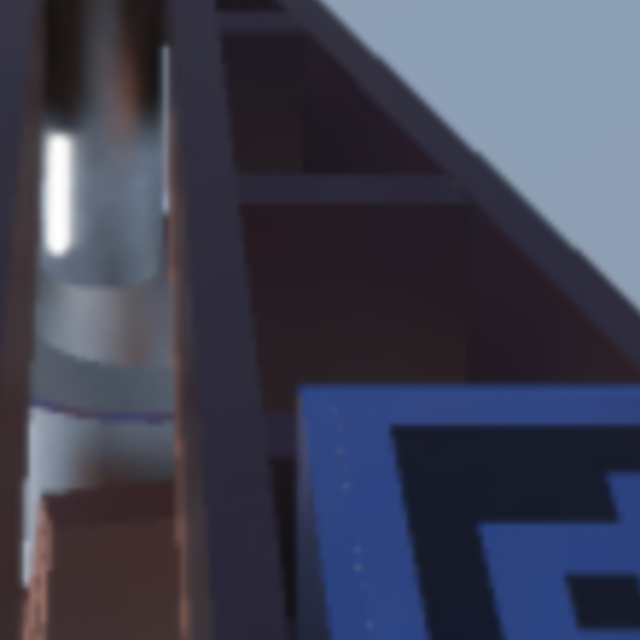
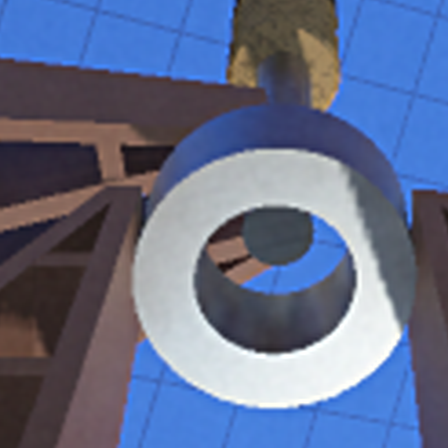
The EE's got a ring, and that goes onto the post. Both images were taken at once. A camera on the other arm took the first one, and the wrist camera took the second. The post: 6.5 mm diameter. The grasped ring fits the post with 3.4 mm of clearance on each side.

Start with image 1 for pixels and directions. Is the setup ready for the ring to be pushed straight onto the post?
Yes. It's lined up and straight, so guide it straight on.
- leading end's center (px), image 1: (139, 303)
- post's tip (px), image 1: (102, 260)
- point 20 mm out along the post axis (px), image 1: (97, 606)
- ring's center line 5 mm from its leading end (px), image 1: (138, 390)
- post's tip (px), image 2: (278, 233)
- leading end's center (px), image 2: (277, 225)
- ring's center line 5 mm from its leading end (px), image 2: (276, 252)
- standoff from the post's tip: 2.6 mm
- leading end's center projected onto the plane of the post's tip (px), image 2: (277, 211)
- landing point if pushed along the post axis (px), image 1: (140, 258)
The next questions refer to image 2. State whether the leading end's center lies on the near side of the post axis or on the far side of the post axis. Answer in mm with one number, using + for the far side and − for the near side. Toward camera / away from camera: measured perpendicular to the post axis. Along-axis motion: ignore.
-2.1
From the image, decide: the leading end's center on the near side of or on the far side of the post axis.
near side
